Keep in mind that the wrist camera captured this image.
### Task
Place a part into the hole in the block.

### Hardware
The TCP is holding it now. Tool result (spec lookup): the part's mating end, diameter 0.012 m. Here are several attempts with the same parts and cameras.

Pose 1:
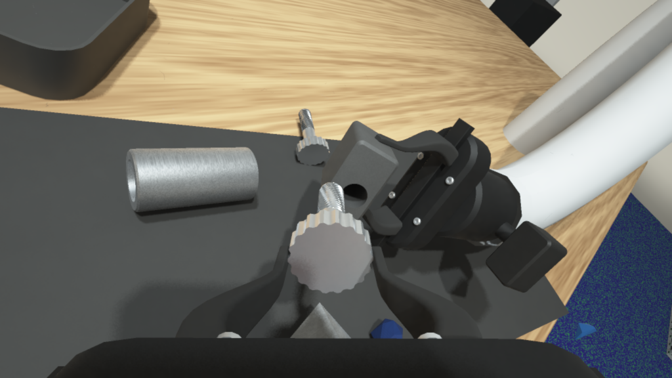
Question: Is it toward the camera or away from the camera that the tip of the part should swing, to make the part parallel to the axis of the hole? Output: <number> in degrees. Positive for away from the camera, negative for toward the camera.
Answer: 0

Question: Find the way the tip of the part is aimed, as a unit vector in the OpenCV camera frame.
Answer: [-0.01, -0.41, 0.91]

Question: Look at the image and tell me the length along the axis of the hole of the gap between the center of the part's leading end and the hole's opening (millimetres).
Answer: 6 mm

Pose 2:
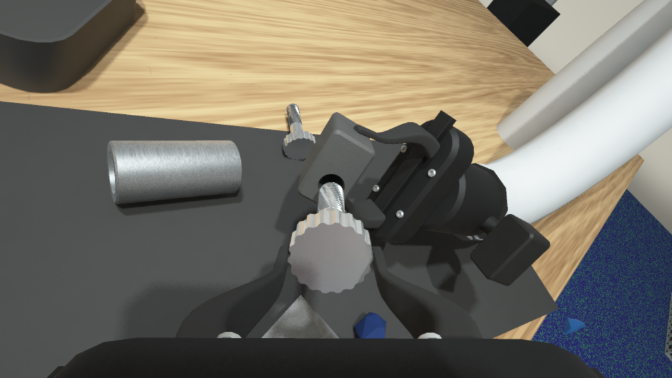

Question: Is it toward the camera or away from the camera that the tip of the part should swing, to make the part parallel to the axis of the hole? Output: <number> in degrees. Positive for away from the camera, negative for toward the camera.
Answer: 0

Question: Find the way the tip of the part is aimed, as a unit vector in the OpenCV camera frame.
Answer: [-0.01, -0.41, 0.91]

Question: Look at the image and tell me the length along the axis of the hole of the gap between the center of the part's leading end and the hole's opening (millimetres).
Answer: 8 mm

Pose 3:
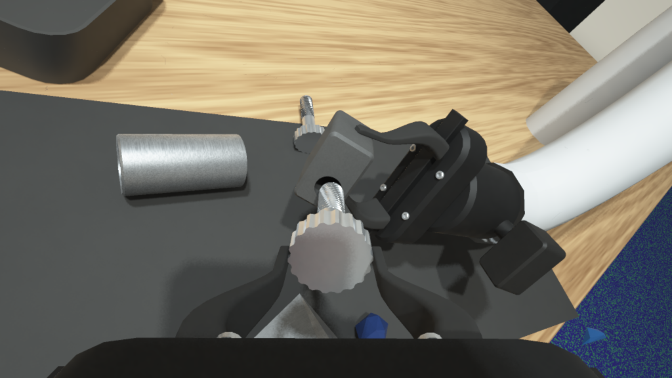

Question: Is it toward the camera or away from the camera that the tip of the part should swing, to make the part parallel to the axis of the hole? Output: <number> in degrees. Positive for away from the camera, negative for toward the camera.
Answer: -3

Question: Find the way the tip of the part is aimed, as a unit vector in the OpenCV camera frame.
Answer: [-0.01, -0.41, 0.91]

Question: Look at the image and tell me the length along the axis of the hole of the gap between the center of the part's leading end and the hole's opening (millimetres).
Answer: 3 mm

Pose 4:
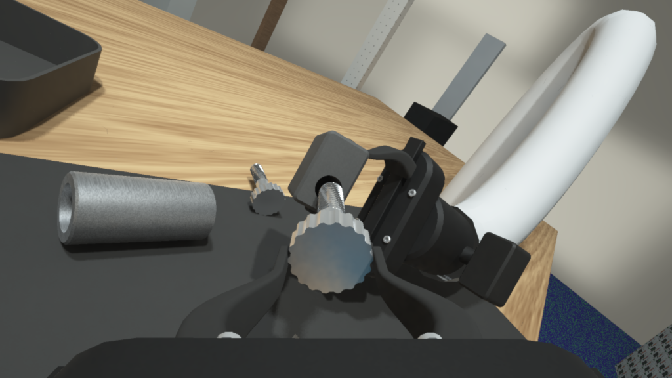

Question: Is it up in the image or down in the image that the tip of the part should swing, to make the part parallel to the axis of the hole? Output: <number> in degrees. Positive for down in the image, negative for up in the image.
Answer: 18

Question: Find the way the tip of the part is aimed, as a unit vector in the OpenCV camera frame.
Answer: [-0.01, -0.41, 0.91]

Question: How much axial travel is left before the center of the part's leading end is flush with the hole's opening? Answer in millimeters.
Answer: Hard to tell when looking along the axis: about 0 to 12 mm. A side view would help.

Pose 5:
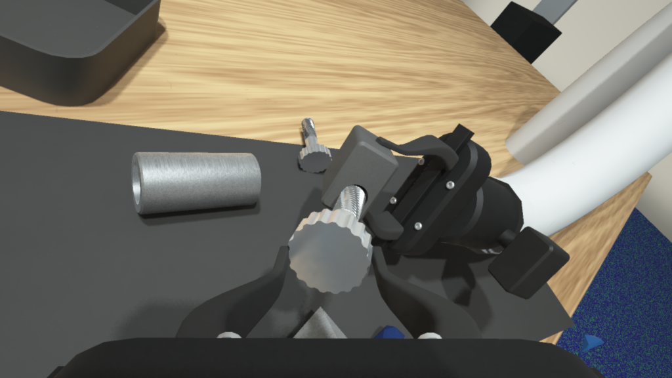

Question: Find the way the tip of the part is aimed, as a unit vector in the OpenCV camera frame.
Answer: [0.21, -0.38, 0.90]

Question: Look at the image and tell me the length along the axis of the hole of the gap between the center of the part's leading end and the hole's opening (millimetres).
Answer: 9 mm

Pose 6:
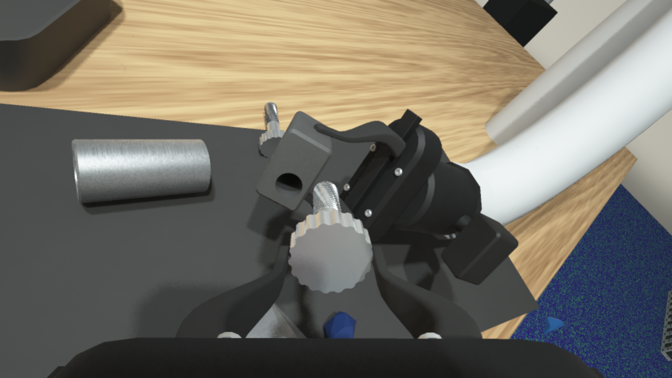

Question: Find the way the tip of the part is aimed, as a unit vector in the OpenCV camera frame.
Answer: [-0.07, -0.42, 0.90]

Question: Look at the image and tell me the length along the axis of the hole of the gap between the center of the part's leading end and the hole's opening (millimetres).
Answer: 8 mm
